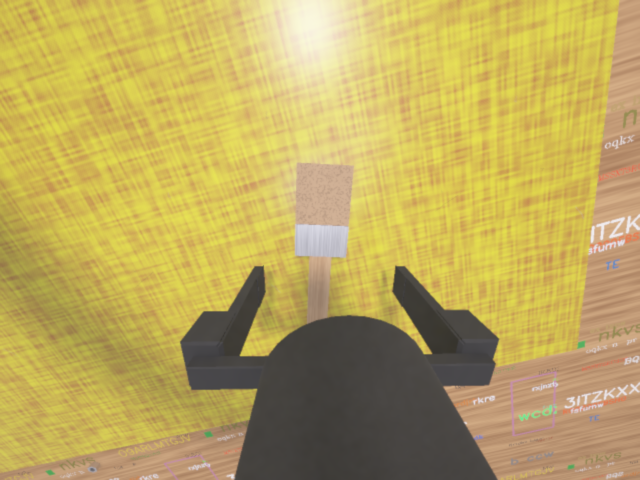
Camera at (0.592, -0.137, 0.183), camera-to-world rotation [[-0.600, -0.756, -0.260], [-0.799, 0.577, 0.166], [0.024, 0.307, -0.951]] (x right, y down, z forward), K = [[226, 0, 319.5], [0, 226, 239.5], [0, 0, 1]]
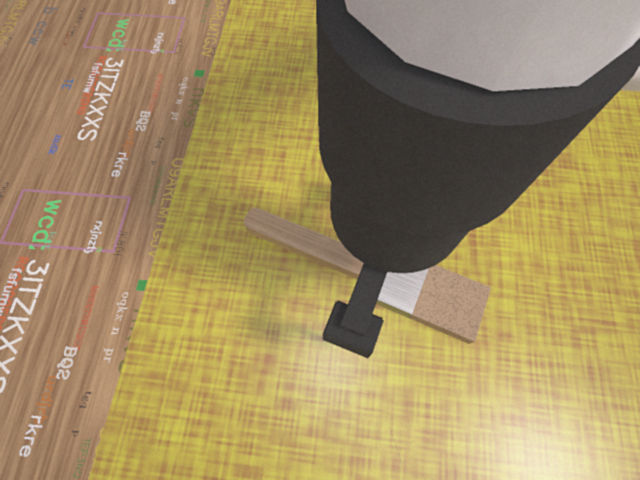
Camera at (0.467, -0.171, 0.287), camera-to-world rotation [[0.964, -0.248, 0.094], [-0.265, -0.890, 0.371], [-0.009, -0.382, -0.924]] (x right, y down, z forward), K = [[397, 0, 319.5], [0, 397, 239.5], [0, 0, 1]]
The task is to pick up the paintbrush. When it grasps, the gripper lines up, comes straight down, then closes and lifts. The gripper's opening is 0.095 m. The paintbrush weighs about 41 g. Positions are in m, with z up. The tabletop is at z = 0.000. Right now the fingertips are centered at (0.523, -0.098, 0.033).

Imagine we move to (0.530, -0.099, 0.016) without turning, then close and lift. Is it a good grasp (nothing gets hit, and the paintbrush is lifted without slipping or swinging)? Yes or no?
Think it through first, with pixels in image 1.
Open fingertips: (263, 261) and (382, 261)
Their height above the table: 0.016 m
Way in: clear.
Between the pads: nothing. They close 0.003 m short of it.
Answer: No

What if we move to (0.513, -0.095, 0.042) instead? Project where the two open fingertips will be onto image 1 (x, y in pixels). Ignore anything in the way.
(267, 297) and (400, 296)
